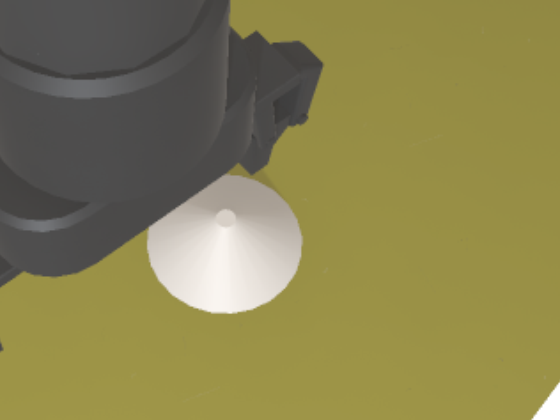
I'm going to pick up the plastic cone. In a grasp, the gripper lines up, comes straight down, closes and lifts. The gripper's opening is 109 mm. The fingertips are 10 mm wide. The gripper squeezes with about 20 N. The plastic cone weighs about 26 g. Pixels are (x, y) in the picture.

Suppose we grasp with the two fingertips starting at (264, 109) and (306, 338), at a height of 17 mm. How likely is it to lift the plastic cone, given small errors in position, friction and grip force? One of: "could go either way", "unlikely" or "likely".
unlikely
